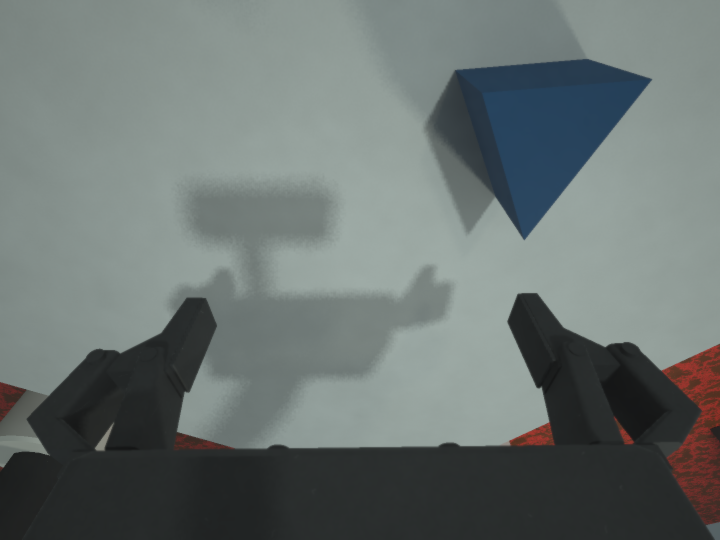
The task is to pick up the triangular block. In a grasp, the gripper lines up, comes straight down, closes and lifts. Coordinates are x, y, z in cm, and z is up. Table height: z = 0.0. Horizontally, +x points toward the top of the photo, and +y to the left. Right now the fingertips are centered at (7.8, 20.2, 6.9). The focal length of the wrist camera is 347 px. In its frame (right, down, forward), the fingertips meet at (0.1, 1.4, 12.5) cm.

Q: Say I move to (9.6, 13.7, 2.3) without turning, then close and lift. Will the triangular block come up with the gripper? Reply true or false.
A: true

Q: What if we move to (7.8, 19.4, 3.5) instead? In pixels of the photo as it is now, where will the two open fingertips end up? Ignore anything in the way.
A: (253, 254) and (500, 251)

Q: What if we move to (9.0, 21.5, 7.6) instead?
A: (151, 301) and (486, 296)

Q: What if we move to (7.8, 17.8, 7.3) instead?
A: (274, 320) and (582, 316)
